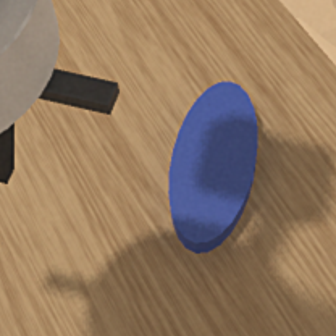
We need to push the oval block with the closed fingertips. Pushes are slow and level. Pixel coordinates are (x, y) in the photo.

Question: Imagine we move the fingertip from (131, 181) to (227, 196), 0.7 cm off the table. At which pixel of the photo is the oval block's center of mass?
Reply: (214, 163)

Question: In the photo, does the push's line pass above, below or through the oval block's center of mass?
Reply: Below it

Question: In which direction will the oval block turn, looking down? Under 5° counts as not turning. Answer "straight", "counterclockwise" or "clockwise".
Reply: counterclockwise
